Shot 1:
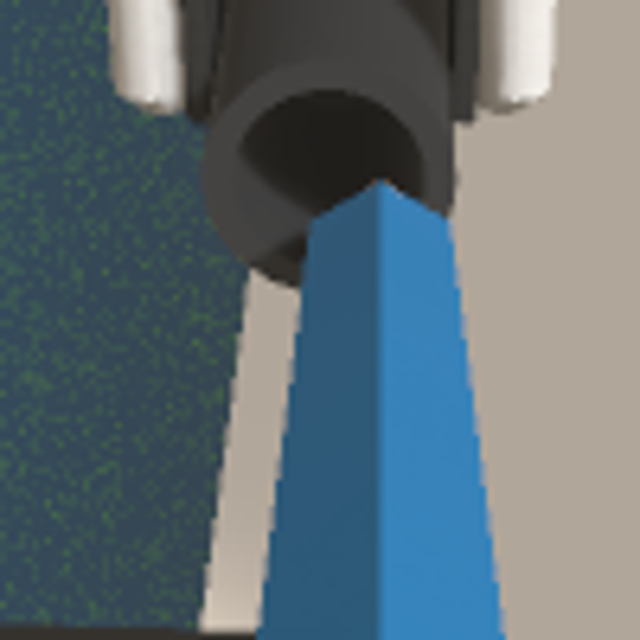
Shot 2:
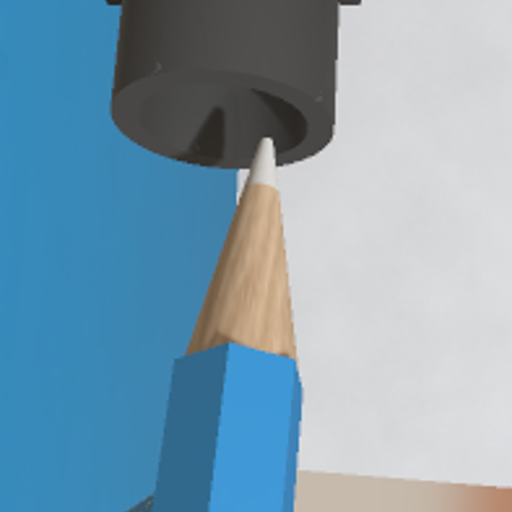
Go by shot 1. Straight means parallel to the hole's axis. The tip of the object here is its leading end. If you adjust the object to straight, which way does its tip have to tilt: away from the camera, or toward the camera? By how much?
Toward the camera, 13 degrees

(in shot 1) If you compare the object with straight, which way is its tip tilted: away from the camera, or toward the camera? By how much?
Away from the camera, 13 degrees

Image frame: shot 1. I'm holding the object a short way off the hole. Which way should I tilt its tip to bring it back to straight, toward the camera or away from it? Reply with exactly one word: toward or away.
toward

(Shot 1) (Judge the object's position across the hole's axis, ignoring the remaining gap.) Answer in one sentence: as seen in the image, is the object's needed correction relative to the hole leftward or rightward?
Its needed correction is leftward.

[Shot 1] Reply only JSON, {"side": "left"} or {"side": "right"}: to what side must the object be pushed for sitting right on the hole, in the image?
{"side": "left"}
